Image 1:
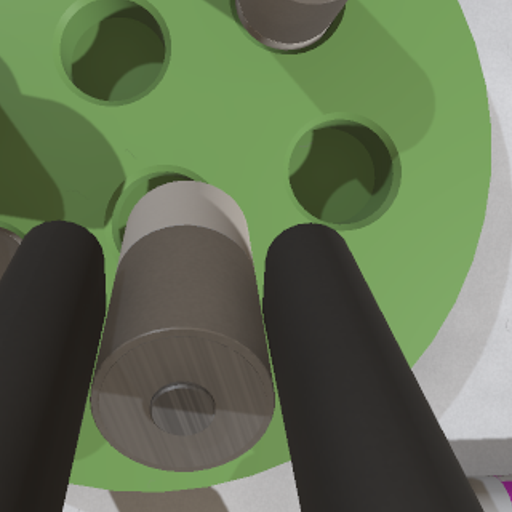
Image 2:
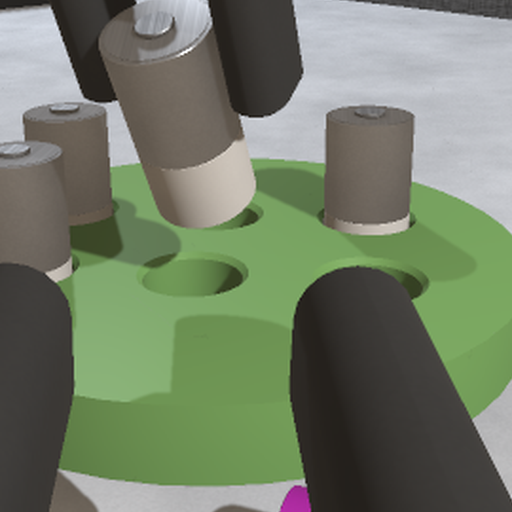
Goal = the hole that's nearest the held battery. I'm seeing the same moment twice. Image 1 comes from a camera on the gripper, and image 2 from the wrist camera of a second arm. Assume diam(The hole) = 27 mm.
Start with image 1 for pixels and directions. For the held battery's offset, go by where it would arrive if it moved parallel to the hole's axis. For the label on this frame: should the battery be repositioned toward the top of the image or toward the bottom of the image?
Top
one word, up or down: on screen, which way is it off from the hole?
down
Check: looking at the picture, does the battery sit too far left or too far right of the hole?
Too far right
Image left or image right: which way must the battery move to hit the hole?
Image left
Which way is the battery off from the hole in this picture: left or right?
right
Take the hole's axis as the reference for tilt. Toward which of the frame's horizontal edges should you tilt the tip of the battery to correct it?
Toward the bottom edge
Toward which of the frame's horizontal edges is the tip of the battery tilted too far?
Toward the top edge
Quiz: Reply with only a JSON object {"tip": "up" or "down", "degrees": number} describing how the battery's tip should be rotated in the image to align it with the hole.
{"tip": "down", "degrees": 27}
